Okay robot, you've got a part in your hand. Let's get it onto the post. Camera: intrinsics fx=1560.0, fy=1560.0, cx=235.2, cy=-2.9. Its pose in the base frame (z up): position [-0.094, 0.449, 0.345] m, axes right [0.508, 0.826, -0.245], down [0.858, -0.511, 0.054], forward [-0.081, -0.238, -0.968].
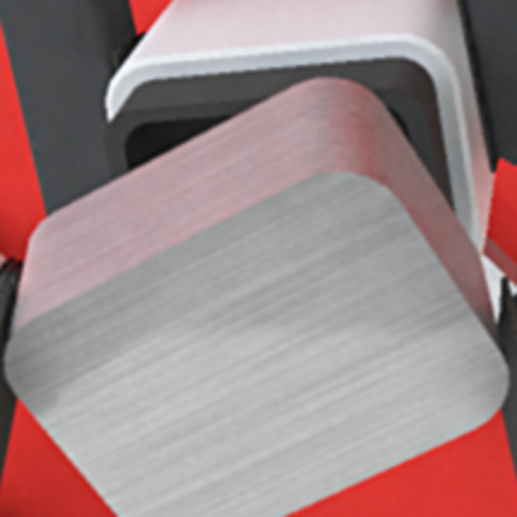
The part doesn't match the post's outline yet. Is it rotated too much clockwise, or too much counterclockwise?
It's rotated too much counterclockwise.
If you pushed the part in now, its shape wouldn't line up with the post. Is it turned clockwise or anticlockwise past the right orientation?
It's turned anticlockwise past it.
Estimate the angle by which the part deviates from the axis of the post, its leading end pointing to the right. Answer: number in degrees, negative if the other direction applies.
-13.3
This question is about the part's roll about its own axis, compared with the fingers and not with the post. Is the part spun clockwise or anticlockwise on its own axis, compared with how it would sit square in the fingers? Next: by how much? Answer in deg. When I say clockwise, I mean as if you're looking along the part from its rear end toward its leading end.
Anticlockwise, 30.6 degrees
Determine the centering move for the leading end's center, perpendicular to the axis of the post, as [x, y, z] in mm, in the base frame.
[0.0, 0.0, 0.0]
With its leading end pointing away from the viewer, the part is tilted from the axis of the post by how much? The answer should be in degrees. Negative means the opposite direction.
-0.8
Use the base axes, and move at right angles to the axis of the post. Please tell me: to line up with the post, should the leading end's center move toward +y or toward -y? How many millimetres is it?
0 mm
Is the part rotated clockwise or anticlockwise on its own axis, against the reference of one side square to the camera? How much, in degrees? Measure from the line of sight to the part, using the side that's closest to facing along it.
Anticlockwise, 30.6 degrees
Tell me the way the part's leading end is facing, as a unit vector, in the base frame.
[-0.44, 0.01, -0.90]
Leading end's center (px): (255, 264)
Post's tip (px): (276, 213)
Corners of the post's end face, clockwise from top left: (96, 112), (422, 83), (458, 314), (146, 330)
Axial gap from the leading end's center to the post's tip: 11 mm
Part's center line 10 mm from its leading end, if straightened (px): (233, 317)
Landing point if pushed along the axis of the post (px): (277, 213)
